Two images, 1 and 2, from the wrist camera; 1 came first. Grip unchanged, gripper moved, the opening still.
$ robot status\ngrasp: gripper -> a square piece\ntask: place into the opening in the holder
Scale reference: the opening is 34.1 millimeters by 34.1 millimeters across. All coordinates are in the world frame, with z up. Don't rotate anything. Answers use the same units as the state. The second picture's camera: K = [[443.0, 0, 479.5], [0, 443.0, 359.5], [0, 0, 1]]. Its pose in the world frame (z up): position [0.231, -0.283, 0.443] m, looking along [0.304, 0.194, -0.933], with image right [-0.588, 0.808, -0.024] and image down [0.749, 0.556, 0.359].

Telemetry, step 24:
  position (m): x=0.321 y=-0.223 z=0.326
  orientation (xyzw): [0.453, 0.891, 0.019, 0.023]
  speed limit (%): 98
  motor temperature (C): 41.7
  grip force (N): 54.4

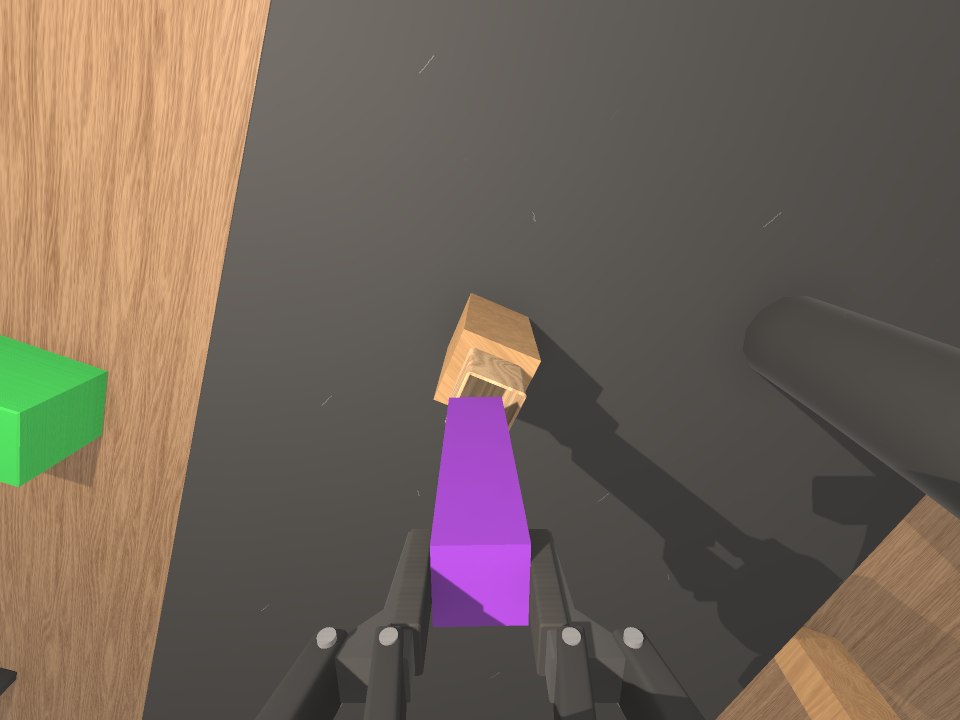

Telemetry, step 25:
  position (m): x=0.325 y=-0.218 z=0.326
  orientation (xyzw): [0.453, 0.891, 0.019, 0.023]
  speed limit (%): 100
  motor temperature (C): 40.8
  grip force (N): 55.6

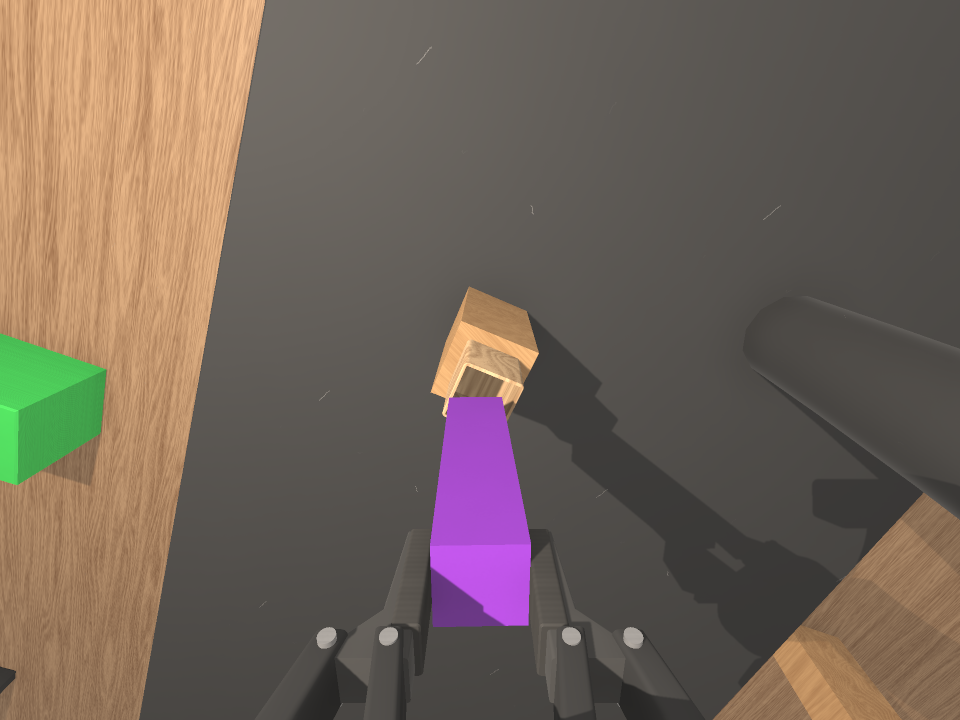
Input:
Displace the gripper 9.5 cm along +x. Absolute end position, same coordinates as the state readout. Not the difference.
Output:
x=0.420 y=-0.218 z=0.326
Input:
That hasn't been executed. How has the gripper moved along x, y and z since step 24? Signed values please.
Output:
x=0.004 y=0.005 z=0.000
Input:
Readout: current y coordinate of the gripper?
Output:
-0.218
